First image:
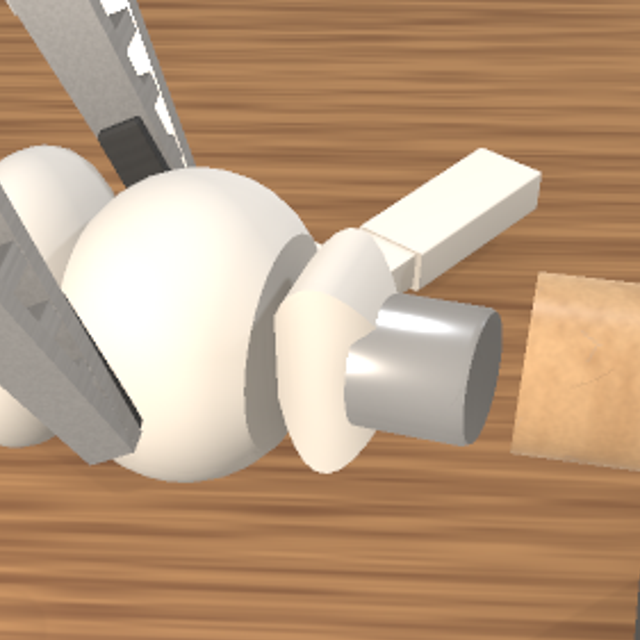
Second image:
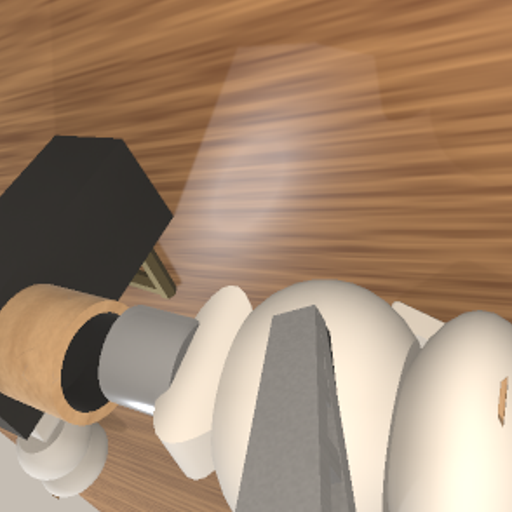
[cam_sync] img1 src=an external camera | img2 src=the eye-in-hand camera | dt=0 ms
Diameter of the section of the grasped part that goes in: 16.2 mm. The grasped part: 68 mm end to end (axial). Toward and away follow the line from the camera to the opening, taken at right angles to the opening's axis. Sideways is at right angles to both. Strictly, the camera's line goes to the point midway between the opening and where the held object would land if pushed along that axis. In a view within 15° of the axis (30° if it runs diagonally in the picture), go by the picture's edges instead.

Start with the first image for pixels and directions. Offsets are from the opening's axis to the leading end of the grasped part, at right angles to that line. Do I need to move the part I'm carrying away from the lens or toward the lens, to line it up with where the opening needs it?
I need to move it toward the lens.

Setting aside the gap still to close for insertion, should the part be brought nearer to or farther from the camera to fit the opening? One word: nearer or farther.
nearer

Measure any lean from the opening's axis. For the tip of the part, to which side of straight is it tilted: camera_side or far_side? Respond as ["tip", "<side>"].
["tip", "camera_side"]

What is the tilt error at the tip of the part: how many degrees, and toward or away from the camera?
11° toward the camera

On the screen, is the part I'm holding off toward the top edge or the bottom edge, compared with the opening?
bottom

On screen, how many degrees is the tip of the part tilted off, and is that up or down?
3°, down

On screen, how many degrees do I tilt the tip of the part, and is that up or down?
3°, up
